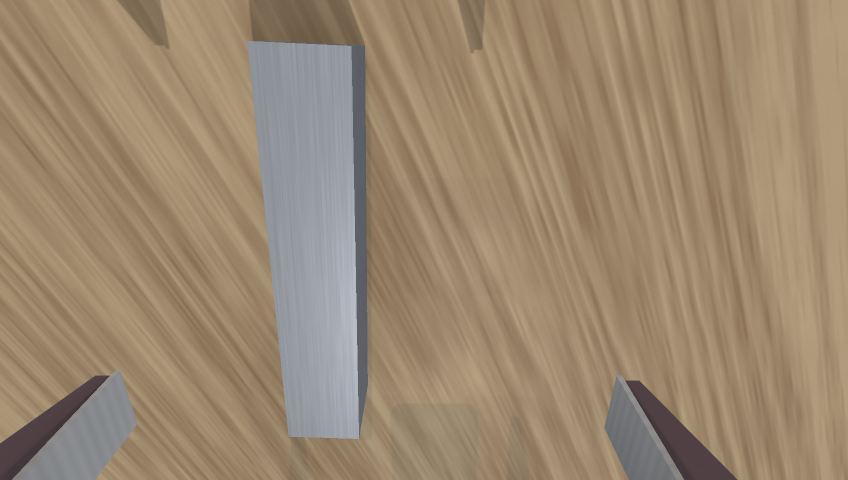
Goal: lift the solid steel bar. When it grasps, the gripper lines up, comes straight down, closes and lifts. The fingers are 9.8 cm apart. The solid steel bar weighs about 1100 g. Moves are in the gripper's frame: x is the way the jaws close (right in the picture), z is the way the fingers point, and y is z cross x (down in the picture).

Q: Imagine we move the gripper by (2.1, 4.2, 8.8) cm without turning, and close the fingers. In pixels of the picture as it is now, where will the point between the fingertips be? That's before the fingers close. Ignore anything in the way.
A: (446, 325)

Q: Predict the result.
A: A finger hits the solid steel bar on the way in.

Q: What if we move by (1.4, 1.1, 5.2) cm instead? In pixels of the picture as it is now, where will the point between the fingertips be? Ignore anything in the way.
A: (432, 307)

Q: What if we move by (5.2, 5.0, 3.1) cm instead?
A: (553, 451)

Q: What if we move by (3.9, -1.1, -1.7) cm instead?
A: (597, 427)

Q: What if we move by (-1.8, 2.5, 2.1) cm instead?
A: (316, 414)

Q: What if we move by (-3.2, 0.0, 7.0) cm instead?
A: (298, 251)

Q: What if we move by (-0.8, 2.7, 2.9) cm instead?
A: (357, 396)

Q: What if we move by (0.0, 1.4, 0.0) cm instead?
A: (372, 450)

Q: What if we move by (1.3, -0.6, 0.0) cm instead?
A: (436, 377)
